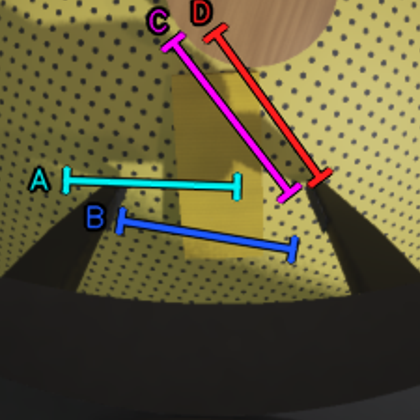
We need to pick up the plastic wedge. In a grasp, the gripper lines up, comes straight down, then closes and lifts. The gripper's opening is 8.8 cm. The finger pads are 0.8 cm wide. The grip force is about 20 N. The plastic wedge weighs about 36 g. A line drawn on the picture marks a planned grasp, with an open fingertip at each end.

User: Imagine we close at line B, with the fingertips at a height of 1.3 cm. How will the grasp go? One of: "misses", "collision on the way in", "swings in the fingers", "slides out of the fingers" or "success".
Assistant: success
